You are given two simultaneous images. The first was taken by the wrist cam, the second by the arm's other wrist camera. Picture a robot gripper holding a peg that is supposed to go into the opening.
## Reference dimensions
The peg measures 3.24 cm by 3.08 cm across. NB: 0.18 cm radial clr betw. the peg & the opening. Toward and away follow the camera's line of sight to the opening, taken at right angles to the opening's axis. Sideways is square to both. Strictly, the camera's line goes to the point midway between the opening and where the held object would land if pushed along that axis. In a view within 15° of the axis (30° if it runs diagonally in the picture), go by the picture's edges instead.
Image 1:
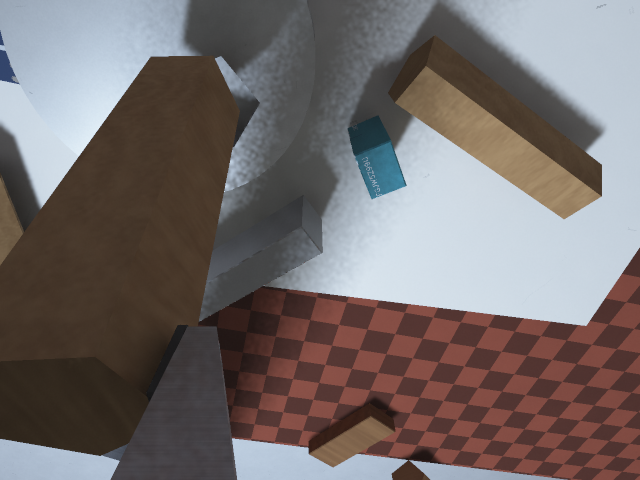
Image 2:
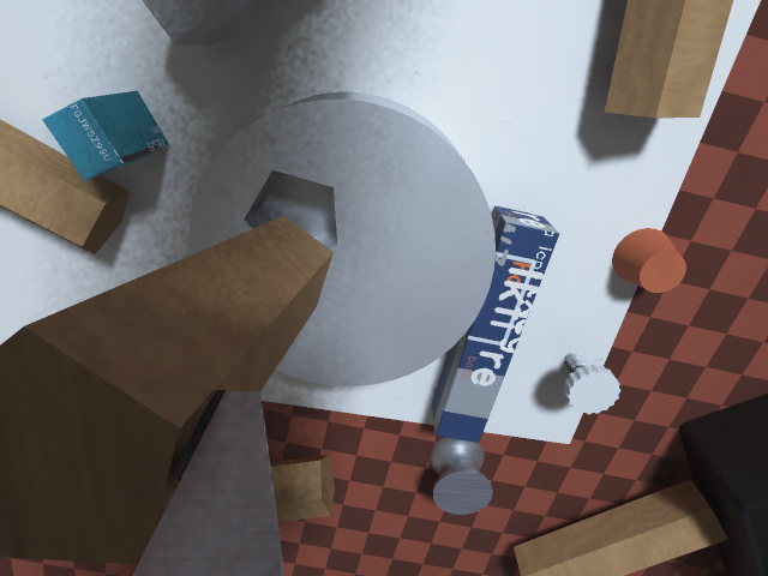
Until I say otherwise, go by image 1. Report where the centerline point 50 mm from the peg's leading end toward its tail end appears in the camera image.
[157, 178]
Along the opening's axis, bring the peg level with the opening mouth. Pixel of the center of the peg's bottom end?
[207, 82]
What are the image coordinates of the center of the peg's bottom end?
[190, 97]
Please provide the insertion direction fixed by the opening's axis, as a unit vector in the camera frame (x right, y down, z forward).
[-0.01, -0.52, 0.85]
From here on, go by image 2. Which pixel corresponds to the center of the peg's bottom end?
[286, 266]
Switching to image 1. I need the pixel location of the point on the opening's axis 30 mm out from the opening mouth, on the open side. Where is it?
[195, 125]
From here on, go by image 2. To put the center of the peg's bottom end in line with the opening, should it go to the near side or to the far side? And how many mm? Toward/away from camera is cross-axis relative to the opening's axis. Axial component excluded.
Near side, 6.8 mm
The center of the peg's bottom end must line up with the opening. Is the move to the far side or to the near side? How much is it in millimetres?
Near side, 6.8 mm
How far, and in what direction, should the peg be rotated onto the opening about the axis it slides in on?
20 degrees counterclockwise
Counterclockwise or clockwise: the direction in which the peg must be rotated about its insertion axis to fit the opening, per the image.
counterclockwise
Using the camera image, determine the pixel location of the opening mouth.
[294, 218]
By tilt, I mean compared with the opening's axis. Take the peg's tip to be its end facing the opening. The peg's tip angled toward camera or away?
away
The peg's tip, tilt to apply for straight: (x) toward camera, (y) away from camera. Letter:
x
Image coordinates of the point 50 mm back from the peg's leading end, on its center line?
[233, 310]
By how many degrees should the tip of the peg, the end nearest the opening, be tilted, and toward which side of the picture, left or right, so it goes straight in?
8° to the left
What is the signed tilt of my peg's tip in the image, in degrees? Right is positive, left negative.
8°
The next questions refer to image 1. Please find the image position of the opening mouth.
[213, 104]
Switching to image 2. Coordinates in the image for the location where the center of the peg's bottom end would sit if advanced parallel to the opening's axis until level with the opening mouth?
[299, 239]
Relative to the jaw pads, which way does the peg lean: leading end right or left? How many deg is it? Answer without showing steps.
Right, 3 deg
